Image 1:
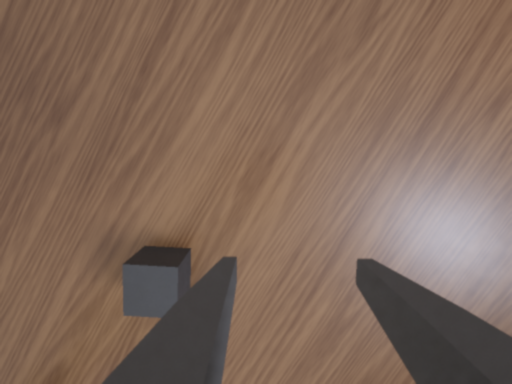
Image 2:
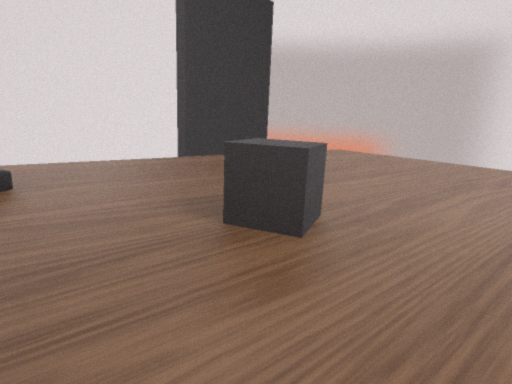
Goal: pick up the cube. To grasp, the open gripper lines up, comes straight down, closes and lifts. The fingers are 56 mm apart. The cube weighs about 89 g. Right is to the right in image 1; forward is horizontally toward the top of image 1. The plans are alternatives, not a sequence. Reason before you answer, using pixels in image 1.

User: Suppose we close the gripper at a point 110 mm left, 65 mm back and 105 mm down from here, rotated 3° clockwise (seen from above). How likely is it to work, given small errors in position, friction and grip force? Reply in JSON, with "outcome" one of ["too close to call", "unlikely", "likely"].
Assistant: Open fingertips: (121, 287) and (185, 291)
Their height above the table: 38 mm
Way in: clear.
The fingers overlap it by 9 mm from their tips.
Width at the pads: 46 mm
Once gripped, the pads press on it head-on.
Weight: about 89 g
Center of mass: (159, 279), 2 mm horizontally from the middle of where it's gripped
The pads can hold that.
Answer: {"outcome": "likely"}

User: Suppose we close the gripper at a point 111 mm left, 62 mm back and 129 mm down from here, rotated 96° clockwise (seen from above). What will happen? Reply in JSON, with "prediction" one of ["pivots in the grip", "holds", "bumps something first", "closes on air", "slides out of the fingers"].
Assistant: Open fingertips: (159, 301) and (163, 246)
Their height above the table: 13 mm
Way in: clear.
The fingers overlap it by 33 mm from their tips.
Width at the pads: 46 mm
Once gripped, the pads press on it head-on.
Weight: about 89 g
Center of mass: (159, 279), 2 mm horizontally from the middle of where it's gripped
The pads can hold that.
Answer: {"prediction": "holds"}

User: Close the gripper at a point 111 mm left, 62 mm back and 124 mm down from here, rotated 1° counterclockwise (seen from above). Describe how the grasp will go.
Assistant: Open fingertips: (130, 276) and (190, 276)
Their height above the table: 18 mm
Way in: clear.
The fingers overlap it by 28 mm from their tips.
Width at the pads: 46 mm
Once gripped, the pads press on it head-on.
Weight: about 89 g
Center of mass: (159, 279), 1 mm horizontally from the middle of where it's gripped
The pads can hold that.
Answer: It's held firmly, and lifts cleanly.

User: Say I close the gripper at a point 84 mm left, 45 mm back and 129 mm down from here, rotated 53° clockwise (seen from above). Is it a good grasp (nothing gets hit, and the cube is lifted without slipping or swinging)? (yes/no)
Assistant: Open fingertips: (170, 233) and (207, 279)
Their height above the table: 13 mm
Way in: clear.
The fingers overlap it by 33 mm from their tips.
They meet a corner or a slope.
That's too steep for friction to hold.
Answer: no

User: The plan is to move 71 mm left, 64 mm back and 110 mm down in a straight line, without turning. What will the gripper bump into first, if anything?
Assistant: Path of the gripper's tip: (296, 269) to (199, 285)
Height above the table: 142 mm to 32 mm
After 128 mm, a finger hits the cube at (172, 289).
Answer: The cube
